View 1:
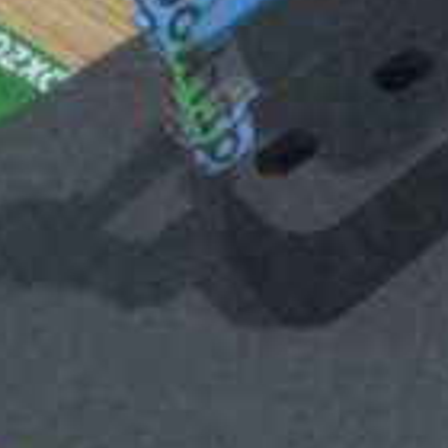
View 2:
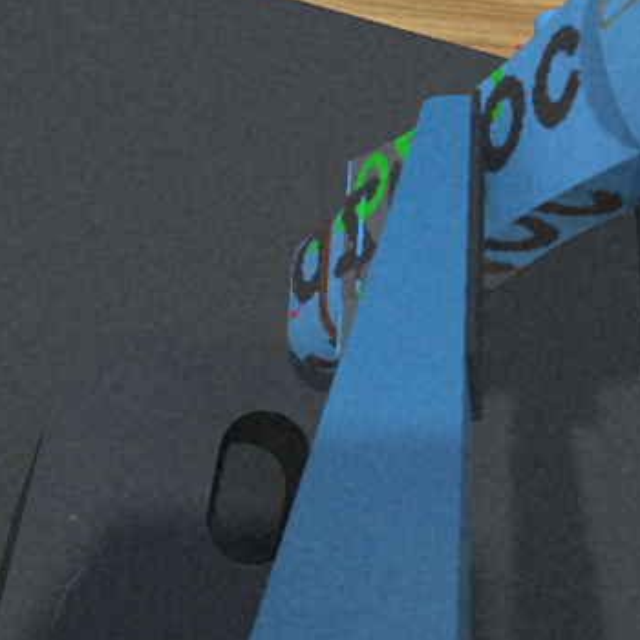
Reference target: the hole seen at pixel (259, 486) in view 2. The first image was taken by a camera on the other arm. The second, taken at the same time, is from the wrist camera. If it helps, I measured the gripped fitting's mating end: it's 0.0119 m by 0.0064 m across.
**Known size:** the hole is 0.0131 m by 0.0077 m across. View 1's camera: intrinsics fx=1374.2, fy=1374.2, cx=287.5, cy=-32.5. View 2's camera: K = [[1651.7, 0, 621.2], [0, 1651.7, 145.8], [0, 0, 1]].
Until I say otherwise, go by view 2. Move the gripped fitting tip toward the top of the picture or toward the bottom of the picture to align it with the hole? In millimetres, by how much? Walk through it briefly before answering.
Lower end at (324, 304), hole at (259, 486)
Gap along the axis ≈ 11.2 mm
Pushed straight in, it lands at (293, 351)
Its miss has a component of 138.2 px toward the top of the picture
Scale that way ≈ 11.3 px/mm
Offset = 138.2 / 11.3 = 12.2 mm
So: 12.2 mm down
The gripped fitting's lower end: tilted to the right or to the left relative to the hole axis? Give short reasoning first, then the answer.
Lower end at (324, 304)
30 mm back along its center line: (516, 163)
If it were straight, that would be at (432, 141)
The difference has a component of 88.2 px to the right
At about 14.34 px/mm, that's 88.2 / 14.34 = 6.2 mm
Its top leans asin(6.2 / 30) = 12° that way, so its lower end points to the left
So: Left
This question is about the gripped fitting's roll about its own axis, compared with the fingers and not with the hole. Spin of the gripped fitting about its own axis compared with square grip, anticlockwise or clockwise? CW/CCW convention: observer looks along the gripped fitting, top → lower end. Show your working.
Across its lower end, its midline runs from (319, 369) to (328, 242)
Square in the fingers, that would run from (322, 369) to (326, 241)
So it's rolled about 2° clockwise
So: Clockwise
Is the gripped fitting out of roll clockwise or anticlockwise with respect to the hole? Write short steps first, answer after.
Across its lower end, its midline runs from (319, 369) to (328, 242)
Matched to the hole, that would run from (313, 367) to (334, 243)
So it's rolled about 5° anticlockwise
So: Anticlockwise
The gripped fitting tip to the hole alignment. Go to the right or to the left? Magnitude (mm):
1.7 mm left
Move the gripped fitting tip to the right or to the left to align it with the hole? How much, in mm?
1.7 mm left
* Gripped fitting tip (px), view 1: (225, 150)
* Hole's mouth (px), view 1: (285, 153)
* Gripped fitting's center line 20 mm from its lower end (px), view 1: (199, 66)
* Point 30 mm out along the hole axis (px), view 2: (351, 365)
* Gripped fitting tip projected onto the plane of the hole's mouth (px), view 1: (230, 187)
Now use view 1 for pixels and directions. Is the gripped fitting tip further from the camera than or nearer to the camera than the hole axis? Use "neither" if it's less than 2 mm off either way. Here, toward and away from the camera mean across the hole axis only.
Nearer
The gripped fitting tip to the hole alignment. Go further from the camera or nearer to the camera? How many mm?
6.1 mm further
